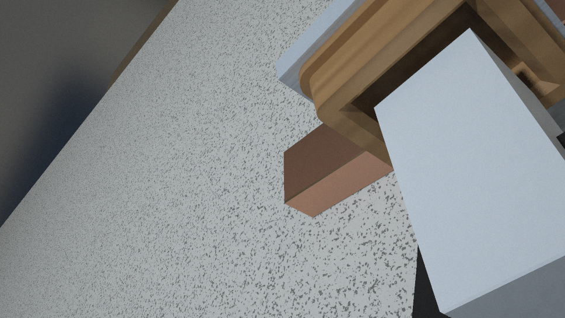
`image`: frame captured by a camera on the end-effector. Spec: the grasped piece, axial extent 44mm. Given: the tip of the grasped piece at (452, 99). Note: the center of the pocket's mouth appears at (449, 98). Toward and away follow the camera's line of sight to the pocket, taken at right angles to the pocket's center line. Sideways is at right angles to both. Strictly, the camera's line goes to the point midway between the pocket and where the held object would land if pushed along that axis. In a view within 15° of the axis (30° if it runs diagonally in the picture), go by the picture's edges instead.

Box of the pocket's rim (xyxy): [352, 6, 545, 166]
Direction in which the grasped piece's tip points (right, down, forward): [-0.03, -0.69, 0.72]
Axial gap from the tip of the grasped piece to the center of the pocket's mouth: 0.8 mm
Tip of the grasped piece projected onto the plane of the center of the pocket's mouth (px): (451, 97)
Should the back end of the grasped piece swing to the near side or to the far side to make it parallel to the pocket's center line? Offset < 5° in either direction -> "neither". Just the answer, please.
neither
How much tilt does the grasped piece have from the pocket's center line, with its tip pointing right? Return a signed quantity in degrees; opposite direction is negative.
+1
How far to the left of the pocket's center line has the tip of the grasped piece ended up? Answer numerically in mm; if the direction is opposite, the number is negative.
-0.4
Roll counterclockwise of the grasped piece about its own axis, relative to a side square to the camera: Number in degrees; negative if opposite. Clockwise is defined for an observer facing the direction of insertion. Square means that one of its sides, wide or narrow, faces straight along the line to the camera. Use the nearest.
+15
